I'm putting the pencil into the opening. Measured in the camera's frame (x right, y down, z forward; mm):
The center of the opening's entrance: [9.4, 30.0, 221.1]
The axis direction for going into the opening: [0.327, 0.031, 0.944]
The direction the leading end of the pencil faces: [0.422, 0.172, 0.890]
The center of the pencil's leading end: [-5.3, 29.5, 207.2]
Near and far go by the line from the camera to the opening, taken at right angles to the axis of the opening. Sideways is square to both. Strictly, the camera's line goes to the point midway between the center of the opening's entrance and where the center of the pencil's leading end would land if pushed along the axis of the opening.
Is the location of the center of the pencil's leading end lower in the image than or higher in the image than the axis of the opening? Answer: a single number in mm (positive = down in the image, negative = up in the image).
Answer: -3
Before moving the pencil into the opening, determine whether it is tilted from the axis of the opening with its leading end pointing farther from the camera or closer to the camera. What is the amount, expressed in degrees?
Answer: 3.2° closer
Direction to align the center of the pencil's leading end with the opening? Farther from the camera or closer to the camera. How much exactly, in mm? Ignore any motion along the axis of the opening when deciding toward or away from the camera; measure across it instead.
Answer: 9 mm closer
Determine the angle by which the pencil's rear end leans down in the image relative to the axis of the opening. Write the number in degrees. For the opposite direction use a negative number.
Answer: -9.7
